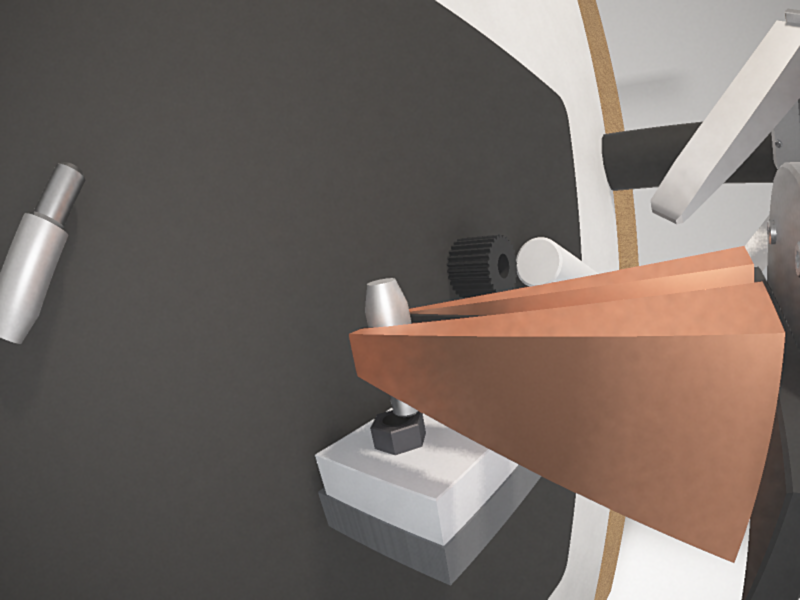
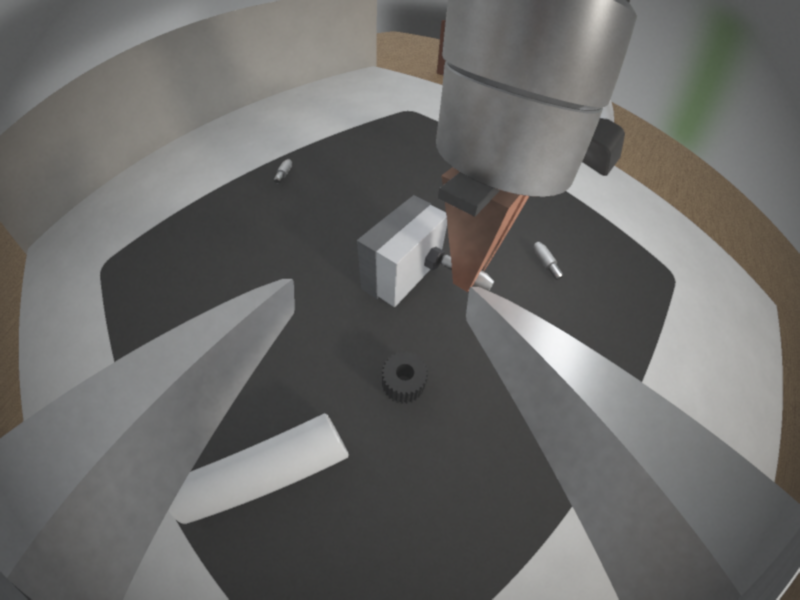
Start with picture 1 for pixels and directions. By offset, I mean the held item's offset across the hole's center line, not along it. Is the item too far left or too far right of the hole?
right
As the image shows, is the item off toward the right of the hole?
Yes
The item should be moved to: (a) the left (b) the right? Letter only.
a
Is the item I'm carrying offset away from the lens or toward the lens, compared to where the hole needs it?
It's offset toward the lens.
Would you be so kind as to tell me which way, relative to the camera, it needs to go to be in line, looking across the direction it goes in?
Away from the camera
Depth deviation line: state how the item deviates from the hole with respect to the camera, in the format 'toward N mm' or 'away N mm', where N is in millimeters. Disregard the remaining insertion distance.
toward 3.1 mm
